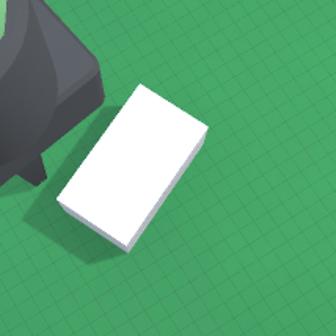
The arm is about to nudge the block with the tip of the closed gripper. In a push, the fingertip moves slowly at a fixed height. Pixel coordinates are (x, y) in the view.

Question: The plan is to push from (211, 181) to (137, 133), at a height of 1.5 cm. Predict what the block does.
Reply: It slides, and turns counterclockwise by about 40° (seen from above).
